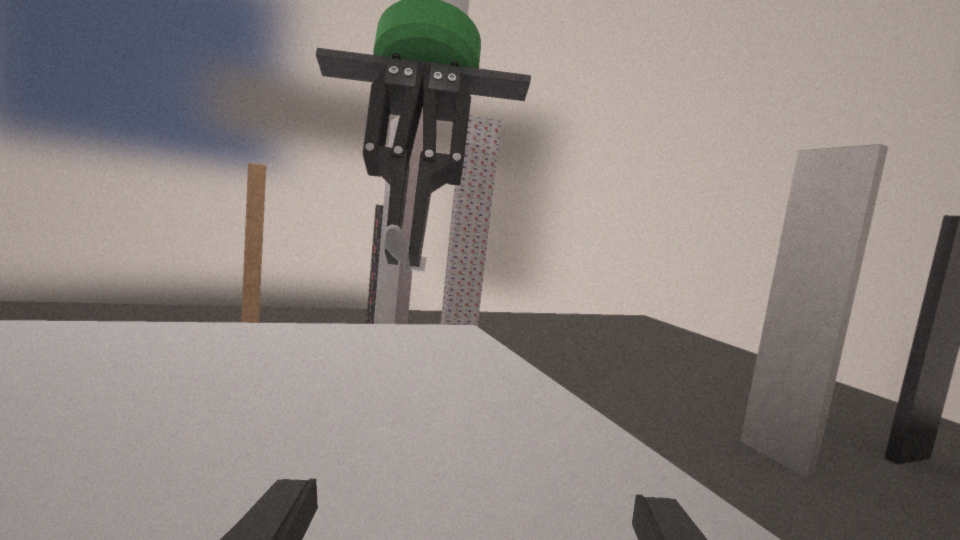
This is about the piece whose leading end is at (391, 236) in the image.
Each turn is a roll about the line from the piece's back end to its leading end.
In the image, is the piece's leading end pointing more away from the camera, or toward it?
toward
